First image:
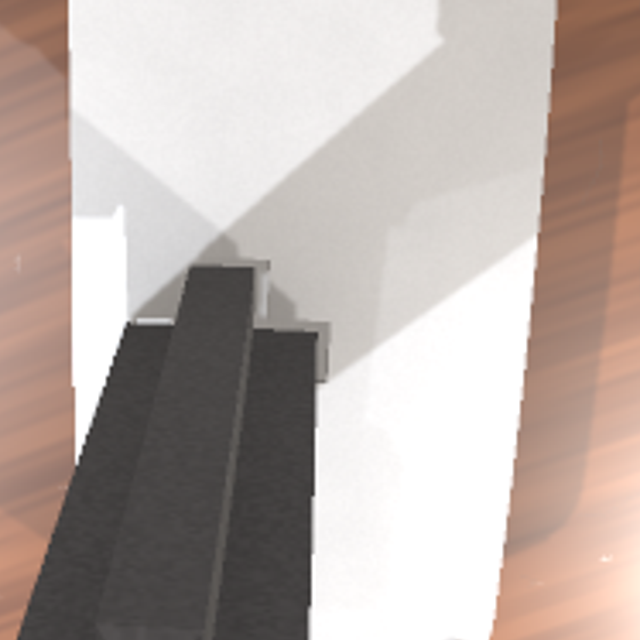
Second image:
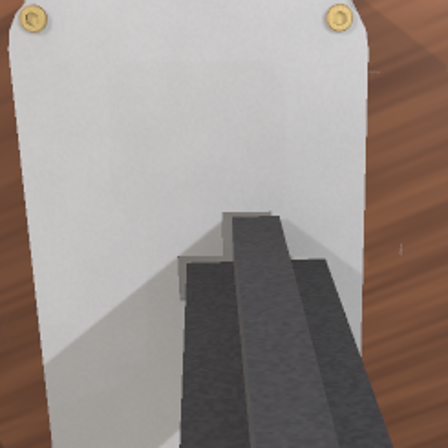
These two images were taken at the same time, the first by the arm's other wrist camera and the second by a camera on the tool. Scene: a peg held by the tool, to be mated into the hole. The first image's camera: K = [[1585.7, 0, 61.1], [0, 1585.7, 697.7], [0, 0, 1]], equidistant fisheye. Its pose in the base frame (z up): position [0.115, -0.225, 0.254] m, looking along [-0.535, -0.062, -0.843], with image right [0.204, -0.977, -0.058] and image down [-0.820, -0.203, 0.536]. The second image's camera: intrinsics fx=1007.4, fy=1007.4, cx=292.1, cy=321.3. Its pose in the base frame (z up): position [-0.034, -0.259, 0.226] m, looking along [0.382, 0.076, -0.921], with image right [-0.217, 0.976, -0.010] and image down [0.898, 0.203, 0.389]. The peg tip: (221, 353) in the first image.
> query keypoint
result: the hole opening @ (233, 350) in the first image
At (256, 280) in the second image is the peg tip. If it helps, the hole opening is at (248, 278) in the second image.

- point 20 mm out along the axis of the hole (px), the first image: (238, 399)
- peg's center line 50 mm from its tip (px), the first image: (195, 500)
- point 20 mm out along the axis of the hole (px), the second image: (242, 315)
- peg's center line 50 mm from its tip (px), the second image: (272, 386)
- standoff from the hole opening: 1 mm
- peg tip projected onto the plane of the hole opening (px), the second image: (256, 278)
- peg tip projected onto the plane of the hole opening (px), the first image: (220, 350)
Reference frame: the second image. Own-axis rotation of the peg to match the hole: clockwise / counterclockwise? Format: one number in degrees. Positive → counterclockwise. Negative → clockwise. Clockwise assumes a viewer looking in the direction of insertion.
0
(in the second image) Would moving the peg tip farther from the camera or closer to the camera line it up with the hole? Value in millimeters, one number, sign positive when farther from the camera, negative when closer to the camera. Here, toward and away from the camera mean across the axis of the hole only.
0
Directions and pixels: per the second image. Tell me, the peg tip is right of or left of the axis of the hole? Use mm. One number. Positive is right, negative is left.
+2
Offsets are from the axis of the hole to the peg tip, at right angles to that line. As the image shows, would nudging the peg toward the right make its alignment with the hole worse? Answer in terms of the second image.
Yes
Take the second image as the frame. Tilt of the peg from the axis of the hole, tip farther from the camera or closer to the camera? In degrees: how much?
farther, 2°
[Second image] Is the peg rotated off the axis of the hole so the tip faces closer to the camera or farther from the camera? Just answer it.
farther
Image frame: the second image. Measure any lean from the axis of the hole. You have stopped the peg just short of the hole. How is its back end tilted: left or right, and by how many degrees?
Right, 5°
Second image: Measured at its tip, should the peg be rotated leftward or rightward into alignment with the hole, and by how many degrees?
Rightward, 5°
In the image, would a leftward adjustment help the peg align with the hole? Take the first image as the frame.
No
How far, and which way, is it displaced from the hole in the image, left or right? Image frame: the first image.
2 mm left
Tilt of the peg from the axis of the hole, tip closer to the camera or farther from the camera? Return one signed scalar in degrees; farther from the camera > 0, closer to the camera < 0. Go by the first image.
0
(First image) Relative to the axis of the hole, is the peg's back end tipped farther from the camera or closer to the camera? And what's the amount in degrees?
0°
